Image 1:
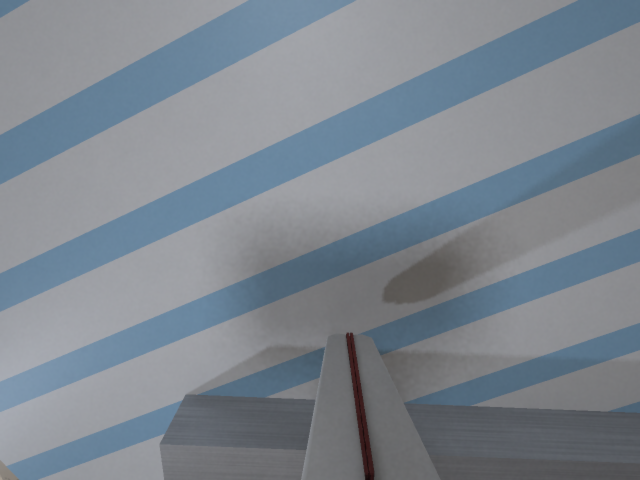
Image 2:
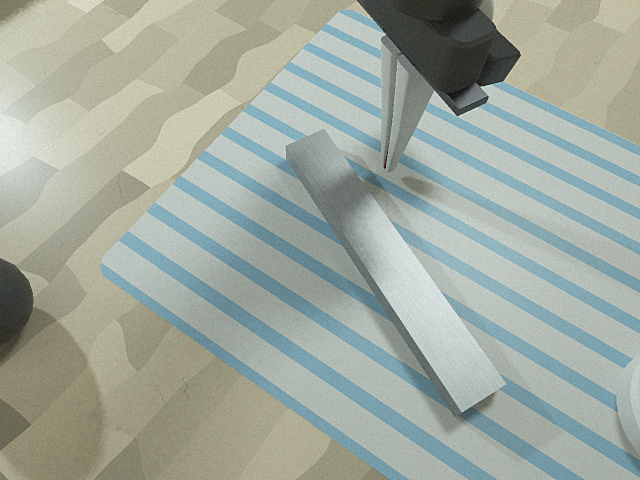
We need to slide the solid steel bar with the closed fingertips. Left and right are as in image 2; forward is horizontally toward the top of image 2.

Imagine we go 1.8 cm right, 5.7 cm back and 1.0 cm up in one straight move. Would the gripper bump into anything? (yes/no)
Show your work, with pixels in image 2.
Path of the gripper's tip: (387, 167) to (417, 222)
Height above the table: 0.9 cm to 1.9 cm
Nothing is in the way.
Answer: no
